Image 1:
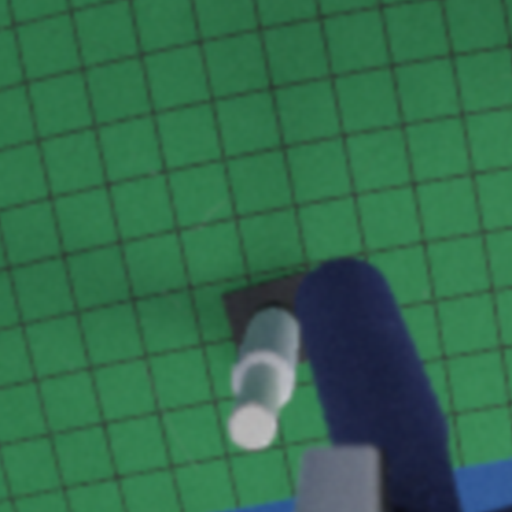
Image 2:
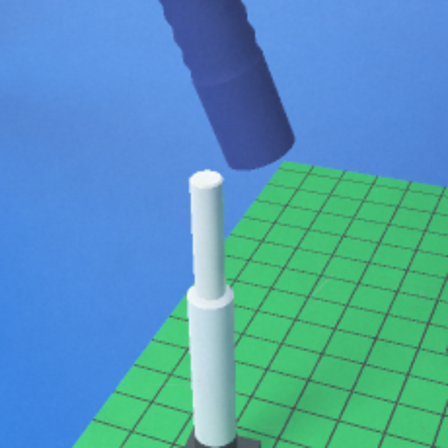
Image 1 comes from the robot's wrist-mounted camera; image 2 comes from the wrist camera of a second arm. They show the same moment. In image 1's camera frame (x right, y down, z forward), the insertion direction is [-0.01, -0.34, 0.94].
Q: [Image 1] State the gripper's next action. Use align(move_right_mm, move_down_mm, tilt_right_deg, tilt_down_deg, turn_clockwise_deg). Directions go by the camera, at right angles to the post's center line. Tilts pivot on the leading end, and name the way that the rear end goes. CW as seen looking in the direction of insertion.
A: align(-14.9, 24.1, -8, -18, 0)

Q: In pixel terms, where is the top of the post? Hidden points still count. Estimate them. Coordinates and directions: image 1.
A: [251, 426]

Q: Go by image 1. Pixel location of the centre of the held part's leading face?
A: [342, 300]

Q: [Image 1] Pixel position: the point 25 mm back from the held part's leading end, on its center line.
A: [373, 390]

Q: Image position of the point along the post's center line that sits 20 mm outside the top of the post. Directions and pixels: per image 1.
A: [244, 460]

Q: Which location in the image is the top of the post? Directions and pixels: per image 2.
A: [206, 177]

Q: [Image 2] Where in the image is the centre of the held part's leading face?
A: [261, 151]

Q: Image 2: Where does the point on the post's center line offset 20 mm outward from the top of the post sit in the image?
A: [203, 99]

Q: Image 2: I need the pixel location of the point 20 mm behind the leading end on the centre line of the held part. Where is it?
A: [225, 62]

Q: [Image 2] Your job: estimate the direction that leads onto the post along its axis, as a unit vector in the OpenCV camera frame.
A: [0.08, 0.80, 0.59]

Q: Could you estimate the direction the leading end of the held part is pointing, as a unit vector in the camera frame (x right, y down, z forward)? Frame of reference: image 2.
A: [0.41, 0.78, 0.48]

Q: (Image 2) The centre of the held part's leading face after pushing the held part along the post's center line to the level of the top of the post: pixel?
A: [261, 236]

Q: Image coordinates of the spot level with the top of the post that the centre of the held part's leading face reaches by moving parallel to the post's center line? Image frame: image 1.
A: [341, 281]

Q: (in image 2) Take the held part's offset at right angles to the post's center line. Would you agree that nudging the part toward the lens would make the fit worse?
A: Yes

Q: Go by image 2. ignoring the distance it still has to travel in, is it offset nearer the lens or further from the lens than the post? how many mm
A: nearer the lens, 25.6 mm
